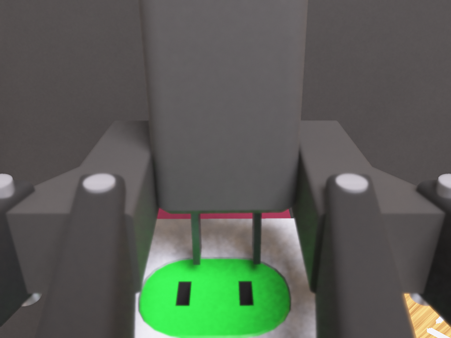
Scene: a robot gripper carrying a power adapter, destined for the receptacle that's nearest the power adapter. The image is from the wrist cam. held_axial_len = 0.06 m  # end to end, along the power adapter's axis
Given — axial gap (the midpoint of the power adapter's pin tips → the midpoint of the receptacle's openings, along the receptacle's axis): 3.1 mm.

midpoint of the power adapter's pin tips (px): (226, 256)
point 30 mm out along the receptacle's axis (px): (213, 159)

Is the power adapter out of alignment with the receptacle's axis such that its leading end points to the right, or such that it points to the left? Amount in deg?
right, 1°

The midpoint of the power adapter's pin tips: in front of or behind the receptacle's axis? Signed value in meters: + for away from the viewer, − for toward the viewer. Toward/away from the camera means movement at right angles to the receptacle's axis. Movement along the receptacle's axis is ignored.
0.0080

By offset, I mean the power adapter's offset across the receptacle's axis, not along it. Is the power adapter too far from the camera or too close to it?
Too far from the camera, by 8.0 mm.
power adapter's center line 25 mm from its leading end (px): (225, 152)
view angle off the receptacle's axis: 50°
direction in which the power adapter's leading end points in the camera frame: [0.01, 0.90, 0.44]
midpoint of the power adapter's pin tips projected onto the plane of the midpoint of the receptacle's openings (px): (226, 268)

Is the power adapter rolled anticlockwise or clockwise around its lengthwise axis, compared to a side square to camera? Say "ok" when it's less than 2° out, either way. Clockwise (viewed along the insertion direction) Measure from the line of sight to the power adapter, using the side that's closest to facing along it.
ok
